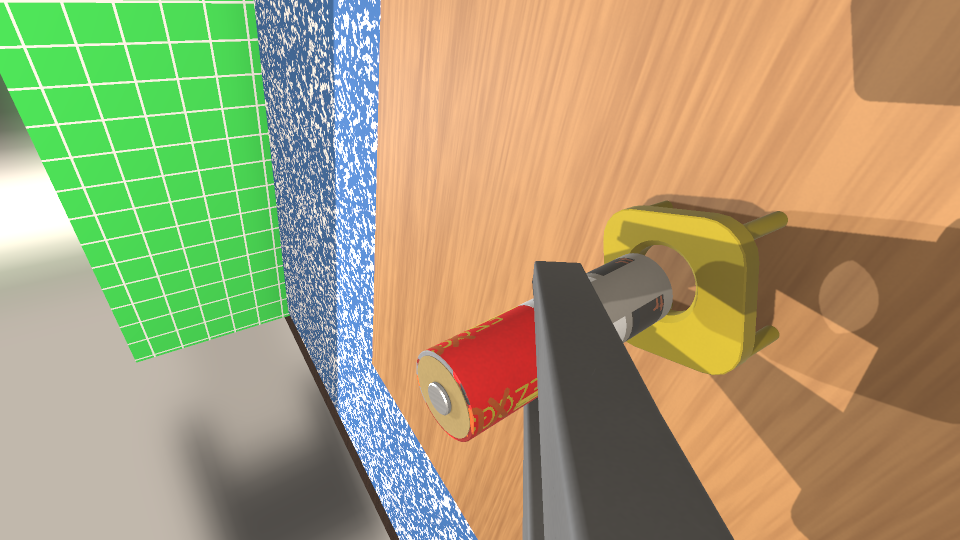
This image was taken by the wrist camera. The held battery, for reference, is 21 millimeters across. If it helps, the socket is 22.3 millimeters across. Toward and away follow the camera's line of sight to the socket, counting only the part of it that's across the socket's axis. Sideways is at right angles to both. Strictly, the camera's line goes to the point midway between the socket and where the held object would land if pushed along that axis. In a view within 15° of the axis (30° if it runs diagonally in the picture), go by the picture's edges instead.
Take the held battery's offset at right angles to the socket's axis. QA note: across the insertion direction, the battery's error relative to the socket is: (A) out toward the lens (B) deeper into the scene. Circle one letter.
A
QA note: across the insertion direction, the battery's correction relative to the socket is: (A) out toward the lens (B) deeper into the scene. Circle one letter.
B
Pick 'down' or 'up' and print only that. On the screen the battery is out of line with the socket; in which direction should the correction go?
down
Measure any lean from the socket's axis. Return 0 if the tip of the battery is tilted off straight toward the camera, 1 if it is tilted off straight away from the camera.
1
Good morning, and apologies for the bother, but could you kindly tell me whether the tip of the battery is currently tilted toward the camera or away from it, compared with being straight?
Away
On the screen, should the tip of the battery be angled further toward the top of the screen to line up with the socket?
No
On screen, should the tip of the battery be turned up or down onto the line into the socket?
down
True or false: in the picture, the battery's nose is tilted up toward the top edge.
True
